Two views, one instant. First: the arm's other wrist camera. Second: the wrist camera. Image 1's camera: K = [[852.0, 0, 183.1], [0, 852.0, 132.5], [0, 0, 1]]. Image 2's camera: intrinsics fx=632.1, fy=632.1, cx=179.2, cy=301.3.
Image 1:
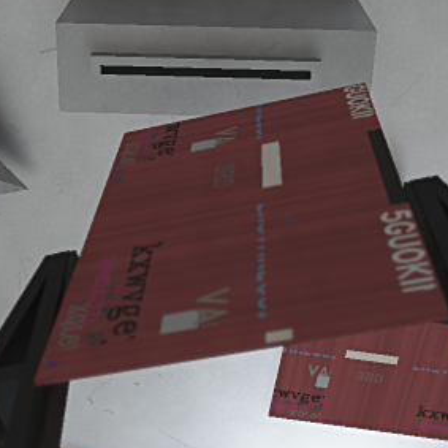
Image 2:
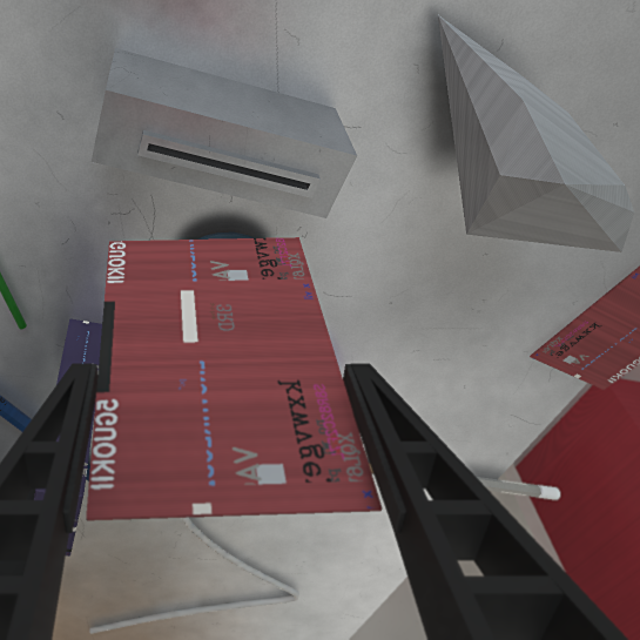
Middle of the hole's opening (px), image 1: (205, 72)
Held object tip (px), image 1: (242, 109)
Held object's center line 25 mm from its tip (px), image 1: (240, 156)
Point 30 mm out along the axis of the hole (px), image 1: (203, 114)
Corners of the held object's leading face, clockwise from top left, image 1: (130, 131), (358, 83), (359, 87), (131, 134)
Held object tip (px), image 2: (204, 240)
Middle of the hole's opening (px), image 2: (230, 167)
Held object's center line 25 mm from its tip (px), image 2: (210, 297)
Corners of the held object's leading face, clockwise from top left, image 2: (114, 240), (294, 237), (293, 239), (114, 243)
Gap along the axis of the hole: 38.5 mm
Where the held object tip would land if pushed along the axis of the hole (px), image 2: (201, 174)
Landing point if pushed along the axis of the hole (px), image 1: (238, 55)

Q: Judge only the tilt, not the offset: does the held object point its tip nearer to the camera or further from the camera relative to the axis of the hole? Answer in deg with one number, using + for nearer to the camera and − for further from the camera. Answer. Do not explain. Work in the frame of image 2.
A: 1

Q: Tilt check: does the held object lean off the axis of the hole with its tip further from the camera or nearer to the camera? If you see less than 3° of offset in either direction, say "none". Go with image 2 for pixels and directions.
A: none

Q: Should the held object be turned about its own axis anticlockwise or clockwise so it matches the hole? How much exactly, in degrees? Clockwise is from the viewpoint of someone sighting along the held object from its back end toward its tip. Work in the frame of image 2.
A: 15° clockwise

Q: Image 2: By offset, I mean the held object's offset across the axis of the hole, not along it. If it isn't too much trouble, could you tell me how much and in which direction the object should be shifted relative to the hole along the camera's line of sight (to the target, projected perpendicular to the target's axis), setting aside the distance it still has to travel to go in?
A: 1.3 mm toward the camera

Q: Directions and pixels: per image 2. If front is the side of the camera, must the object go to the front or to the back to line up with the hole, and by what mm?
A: To the front, 1.3 mm.

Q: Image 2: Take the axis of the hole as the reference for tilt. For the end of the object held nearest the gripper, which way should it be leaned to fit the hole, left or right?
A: left

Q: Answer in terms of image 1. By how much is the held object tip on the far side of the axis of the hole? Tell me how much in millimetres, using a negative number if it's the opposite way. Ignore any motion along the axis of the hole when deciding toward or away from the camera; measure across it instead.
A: -4.5

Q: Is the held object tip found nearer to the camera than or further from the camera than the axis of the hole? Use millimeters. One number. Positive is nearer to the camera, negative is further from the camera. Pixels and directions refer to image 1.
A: 4.5
